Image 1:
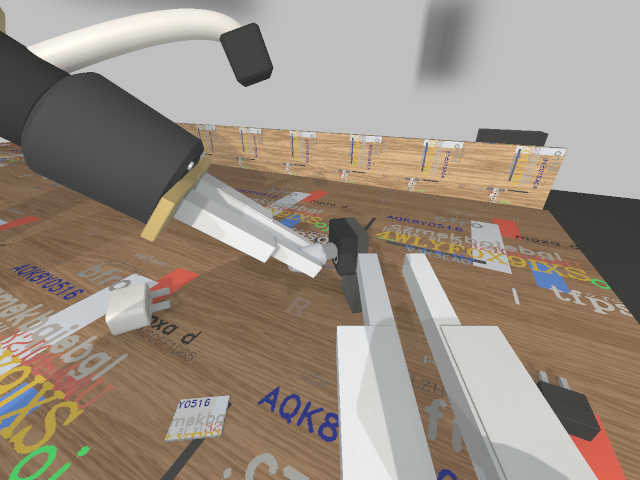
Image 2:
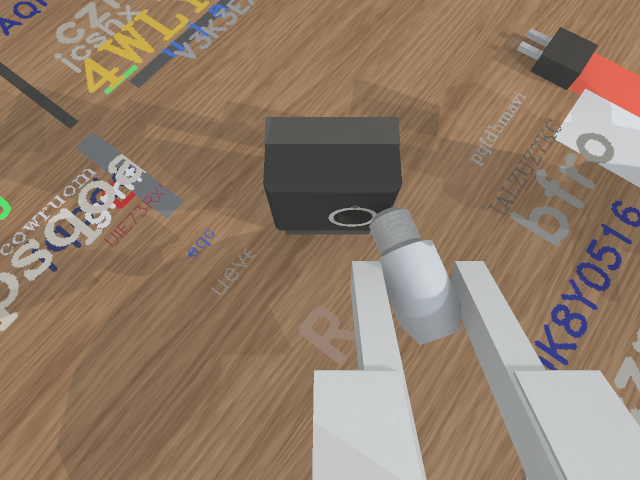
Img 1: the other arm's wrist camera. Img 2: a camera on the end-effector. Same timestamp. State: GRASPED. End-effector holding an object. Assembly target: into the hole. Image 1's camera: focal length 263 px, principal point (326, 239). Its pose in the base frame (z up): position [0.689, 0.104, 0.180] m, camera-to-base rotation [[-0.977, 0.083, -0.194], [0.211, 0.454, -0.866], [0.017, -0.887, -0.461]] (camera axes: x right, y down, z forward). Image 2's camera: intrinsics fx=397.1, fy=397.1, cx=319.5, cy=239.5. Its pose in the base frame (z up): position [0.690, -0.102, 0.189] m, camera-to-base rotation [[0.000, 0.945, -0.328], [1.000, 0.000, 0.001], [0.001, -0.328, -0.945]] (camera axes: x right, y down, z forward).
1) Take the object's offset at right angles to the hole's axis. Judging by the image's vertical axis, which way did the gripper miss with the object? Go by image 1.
Up
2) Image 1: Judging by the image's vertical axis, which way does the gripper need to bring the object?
Down
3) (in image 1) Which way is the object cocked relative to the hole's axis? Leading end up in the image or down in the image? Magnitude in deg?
11 degrees up
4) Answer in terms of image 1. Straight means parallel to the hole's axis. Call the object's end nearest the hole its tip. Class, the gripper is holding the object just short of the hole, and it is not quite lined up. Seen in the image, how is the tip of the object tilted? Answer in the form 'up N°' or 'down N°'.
up 11°
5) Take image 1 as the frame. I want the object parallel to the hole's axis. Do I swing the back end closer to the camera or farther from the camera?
Farther
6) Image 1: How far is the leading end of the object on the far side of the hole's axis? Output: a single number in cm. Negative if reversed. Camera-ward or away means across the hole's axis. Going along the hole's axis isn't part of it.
-1.4
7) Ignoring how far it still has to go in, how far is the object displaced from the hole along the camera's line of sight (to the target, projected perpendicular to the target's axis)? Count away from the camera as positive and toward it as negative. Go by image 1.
-14 mm
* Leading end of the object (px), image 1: (334, 249)
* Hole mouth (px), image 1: (335, 254)
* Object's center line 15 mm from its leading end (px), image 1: (319, 254)
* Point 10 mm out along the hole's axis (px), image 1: (324, 255)
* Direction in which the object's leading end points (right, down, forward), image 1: [0.85, -0.24, 0.46]
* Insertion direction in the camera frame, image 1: [0.98, -0.08, 0.19]
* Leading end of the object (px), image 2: (386, 213)
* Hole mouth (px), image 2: (353, 217)
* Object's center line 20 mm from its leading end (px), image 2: (411, 270)
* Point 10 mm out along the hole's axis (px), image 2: (353, 244)
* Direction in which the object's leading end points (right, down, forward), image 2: [-0.33, -0.90, 0.29]
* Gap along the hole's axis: 0.3 cm
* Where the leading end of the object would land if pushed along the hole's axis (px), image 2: (386, 204)
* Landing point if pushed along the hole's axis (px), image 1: (338, 249)
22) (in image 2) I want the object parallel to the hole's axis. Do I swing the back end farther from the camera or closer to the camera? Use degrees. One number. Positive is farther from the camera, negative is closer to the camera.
-4
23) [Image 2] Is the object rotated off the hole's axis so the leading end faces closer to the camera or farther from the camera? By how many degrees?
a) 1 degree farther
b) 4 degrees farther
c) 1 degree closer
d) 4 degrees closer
d
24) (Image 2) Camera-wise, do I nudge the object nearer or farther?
farther
